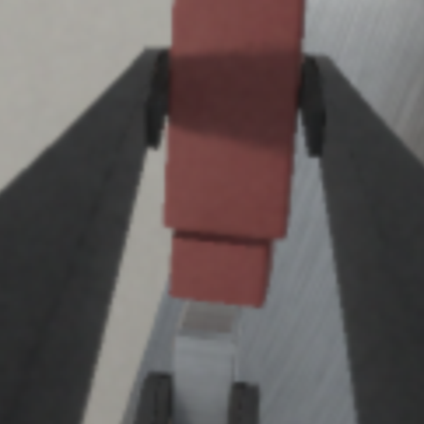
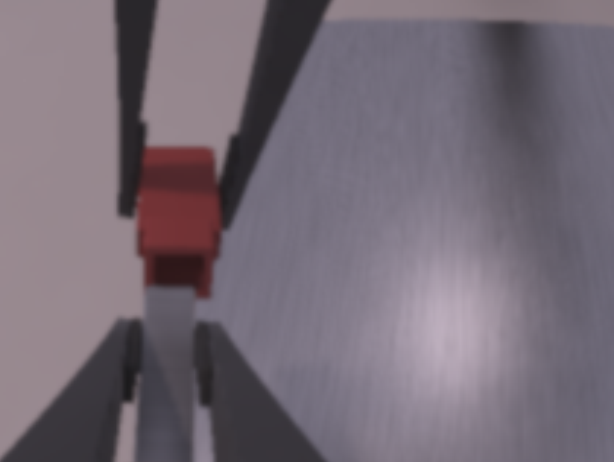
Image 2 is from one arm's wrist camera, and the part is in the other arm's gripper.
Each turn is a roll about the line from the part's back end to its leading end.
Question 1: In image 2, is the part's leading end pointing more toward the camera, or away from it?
Toward
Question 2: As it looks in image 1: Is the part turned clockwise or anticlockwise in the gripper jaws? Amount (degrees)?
7 degrees clockwise
